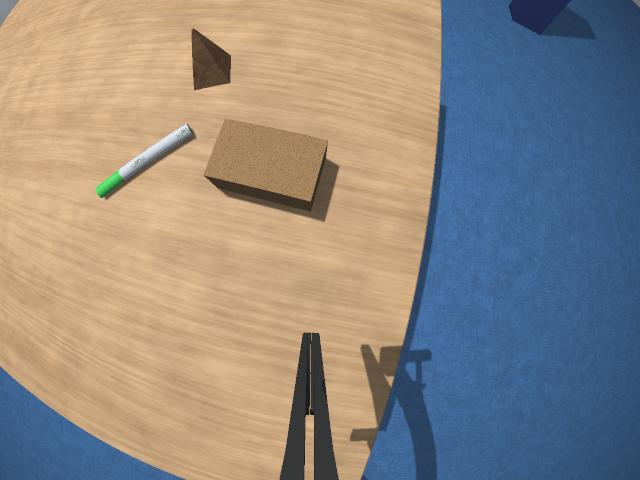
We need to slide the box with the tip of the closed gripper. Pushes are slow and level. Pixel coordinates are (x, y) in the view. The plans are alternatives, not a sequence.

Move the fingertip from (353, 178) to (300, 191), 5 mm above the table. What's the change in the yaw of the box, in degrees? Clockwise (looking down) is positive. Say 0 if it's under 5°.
11

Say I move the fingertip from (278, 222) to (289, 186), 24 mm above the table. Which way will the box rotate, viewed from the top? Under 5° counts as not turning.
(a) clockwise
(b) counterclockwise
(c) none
b

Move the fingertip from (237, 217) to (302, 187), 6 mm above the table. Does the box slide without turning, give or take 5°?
No.

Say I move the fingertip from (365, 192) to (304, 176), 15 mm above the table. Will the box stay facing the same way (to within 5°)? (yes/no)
yes

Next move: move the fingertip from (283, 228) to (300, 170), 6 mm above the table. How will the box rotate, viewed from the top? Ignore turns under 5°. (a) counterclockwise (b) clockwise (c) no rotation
a

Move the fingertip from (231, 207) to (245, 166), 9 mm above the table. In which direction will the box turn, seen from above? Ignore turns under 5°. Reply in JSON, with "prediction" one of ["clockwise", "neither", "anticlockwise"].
{"prediction": "clockwise"}
